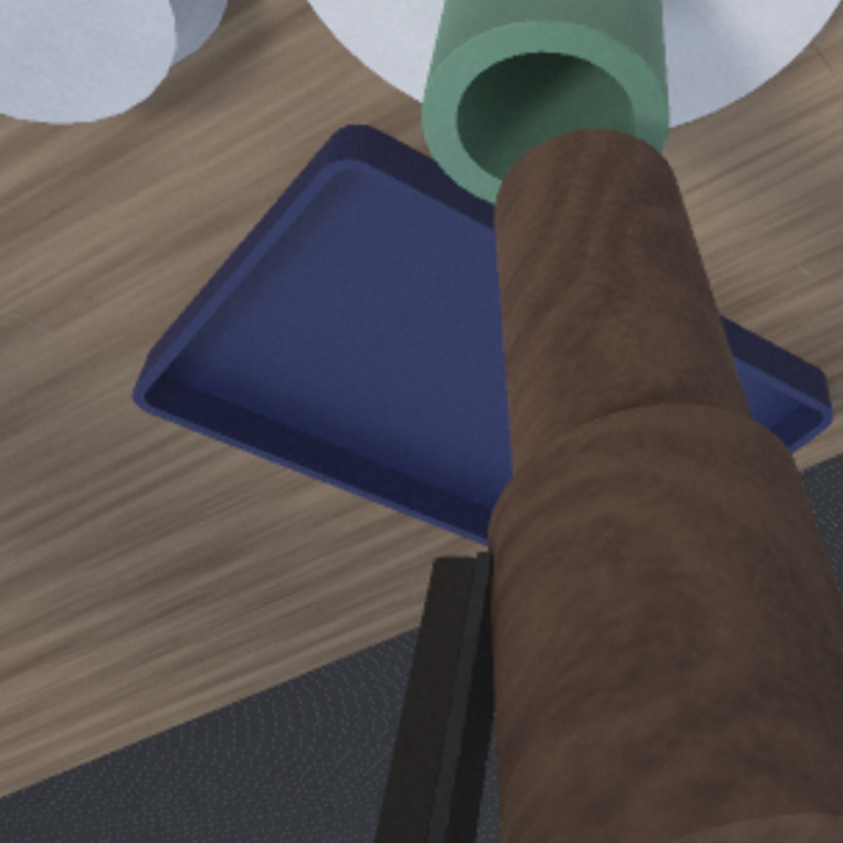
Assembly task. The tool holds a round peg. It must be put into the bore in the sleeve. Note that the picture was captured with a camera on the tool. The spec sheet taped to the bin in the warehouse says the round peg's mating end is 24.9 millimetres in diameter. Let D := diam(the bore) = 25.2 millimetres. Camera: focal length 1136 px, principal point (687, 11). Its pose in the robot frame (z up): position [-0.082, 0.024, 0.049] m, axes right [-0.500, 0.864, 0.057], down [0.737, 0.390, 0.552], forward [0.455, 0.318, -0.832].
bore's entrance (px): (546, 124)
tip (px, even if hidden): (586, 198)
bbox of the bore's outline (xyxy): [456, 52, 634, 190]
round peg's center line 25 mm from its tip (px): (610, 325)
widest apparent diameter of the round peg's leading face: 154 px
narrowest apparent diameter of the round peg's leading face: 124 px
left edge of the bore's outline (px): (456, 120)
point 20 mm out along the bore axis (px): (539, 224)
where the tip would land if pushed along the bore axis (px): (587, 145)
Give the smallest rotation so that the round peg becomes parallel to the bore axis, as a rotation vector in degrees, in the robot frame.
[4, 9, 0]
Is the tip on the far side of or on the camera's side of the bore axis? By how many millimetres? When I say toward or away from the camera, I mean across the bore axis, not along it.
3.7 mm to the far side
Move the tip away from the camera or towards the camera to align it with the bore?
towards
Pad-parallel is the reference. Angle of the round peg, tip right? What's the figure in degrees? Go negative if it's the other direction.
-11
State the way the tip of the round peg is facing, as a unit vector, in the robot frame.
[0.16, -0.06, -0.98]
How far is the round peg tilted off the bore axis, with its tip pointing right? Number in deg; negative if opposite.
-7
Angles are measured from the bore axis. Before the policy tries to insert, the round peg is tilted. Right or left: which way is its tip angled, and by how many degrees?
Left, 7 degrees
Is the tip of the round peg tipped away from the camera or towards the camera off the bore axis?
away
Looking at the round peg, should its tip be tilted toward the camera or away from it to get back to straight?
toward
